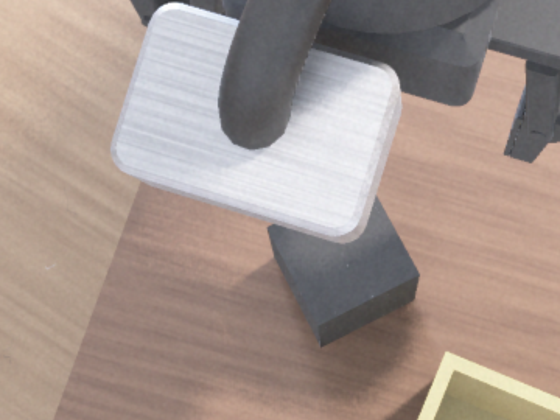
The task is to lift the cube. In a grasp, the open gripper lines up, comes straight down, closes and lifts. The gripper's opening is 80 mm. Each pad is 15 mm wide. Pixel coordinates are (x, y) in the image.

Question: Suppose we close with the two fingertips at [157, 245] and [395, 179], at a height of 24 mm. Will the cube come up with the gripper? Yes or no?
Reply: No
